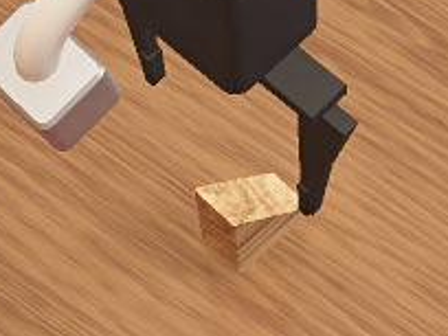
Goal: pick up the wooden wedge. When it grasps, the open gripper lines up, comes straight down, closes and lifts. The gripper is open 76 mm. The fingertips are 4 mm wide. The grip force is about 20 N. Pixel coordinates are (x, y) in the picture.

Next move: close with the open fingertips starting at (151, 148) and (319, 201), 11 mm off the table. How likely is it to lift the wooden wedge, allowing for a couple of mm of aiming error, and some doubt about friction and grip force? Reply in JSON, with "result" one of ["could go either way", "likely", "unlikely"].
{"result": "could go either way"}
